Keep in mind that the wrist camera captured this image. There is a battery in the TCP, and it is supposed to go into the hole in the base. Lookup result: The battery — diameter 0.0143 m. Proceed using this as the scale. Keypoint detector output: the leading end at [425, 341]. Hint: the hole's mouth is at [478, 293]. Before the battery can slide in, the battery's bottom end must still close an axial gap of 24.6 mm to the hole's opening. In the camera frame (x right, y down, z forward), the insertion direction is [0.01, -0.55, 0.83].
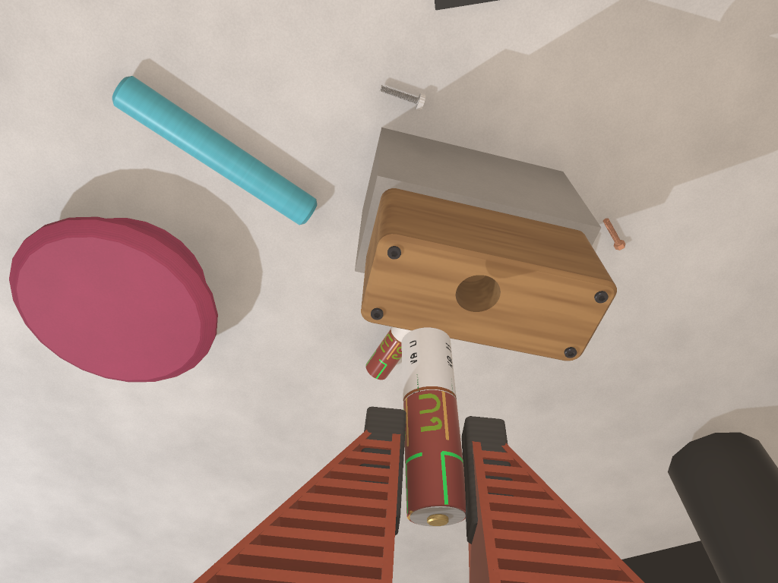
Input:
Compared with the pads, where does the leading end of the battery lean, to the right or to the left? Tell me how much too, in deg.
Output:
Left, 5°
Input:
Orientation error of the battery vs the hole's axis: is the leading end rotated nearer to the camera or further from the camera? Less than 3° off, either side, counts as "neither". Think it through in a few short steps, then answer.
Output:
Leading end at [425, 341]
50 mm back along its center line: [437, 517]
If it were straight, that would be at [435, 488]
The difference has a component of 35.6 px further from the camera
At about 2.77 px/mm, that's 35.6 / 2.77 = 12.9 mm
Its tail end leans asin(12.9 / 50) = 15° that way, so its leading end points nearer to the camera
Answer: Nearer
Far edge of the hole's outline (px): [479, 311]
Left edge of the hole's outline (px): [455, 297]
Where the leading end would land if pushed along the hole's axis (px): [422, 294]
